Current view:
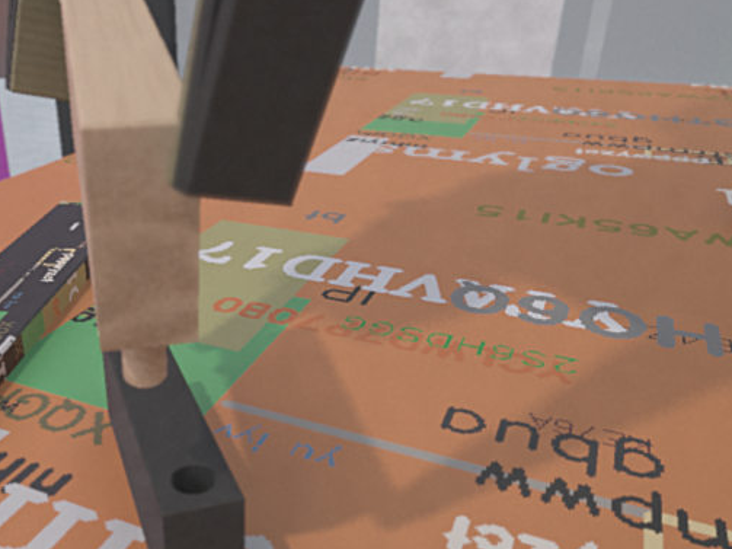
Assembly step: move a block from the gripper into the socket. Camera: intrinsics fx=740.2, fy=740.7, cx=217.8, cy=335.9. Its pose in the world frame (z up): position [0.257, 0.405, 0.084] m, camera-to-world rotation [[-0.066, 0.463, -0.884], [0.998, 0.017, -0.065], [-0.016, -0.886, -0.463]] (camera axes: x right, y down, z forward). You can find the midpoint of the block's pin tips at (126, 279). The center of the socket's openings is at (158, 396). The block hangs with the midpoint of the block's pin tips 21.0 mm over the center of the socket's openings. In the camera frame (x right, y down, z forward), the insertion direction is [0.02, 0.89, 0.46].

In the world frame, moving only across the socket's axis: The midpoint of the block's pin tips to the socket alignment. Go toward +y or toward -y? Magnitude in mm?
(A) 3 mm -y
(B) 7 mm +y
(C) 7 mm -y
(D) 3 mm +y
D
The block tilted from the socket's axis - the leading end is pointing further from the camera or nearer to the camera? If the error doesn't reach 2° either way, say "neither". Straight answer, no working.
Further
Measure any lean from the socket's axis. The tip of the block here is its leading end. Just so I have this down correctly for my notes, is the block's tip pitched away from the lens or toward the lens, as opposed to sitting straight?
Away
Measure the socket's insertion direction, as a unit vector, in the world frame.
[0.00, 0.00, -1.00]
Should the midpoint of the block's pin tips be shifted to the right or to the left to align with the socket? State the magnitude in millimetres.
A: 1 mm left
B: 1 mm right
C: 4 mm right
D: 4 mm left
C
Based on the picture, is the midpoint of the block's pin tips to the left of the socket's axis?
Yes
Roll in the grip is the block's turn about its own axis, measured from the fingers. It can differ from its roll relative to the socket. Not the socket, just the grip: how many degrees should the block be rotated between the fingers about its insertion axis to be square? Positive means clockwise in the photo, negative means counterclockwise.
-16°
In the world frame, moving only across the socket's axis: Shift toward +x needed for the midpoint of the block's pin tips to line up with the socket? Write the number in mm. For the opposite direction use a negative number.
-1
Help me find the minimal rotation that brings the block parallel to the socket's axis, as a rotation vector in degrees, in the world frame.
[3, -10, 0]
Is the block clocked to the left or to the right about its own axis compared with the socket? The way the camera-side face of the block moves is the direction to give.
Left
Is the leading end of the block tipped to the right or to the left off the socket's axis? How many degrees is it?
1° left
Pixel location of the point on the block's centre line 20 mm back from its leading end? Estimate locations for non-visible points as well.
(119, 150)
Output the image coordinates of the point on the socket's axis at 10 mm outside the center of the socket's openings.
(155, 341)
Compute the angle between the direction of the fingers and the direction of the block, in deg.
19
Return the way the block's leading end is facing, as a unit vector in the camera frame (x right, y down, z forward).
[-0.03, 0.79, 0.62]
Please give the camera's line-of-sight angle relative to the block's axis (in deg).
56
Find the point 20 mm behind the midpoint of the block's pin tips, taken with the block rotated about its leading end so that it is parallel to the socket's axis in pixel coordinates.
(115, 141)
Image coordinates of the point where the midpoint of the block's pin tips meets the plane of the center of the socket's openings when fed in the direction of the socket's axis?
(136, 400)
